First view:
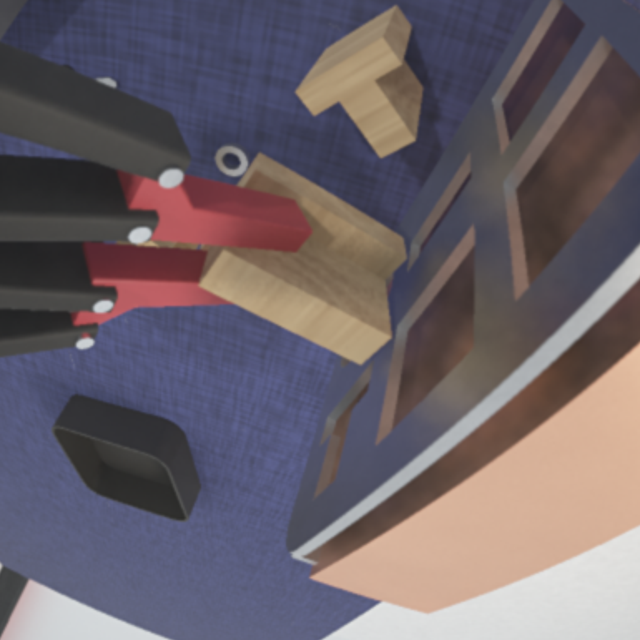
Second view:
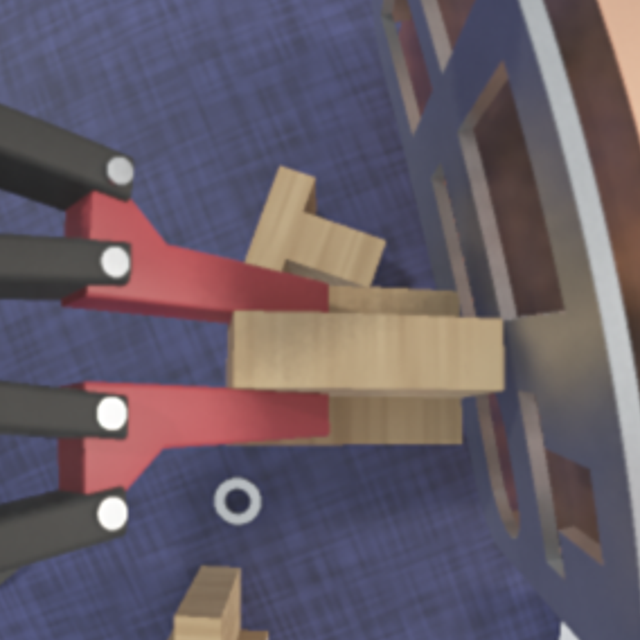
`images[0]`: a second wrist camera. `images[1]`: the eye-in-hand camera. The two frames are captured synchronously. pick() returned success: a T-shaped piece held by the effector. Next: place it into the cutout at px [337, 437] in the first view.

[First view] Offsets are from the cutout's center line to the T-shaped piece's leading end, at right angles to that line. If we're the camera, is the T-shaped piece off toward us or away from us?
away from us
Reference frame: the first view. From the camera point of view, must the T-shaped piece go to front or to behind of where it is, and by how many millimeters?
To front, 1.0 mm
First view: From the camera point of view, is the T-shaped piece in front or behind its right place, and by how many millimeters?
Behind, 1.0 mm
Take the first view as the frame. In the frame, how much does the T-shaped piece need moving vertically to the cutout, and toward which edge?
37.7 mm, toward the bottom edge
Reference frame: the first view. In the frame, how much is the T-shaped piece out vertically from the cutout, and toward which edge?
37.7 mm, toward the top edge
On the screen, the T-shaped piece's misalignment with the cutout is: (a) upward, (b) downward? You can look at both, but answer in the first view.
(a) upward
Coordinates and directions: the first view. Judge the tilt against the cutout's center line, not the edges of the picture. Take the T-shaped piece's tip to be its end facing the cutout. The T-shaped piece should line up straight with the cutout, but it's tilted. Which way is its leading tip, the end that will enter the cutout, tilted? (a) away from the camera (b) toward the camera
a
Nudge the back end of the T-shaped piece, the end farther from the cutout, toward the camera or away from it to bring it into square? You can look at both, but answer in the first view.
Away from it
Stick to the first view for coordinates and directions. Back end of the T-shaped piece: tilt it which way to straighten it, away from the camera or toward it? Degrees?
Away from the camera, 16°
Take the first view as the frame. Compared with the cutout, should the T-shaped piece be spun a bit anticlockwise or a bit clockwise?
clockwise
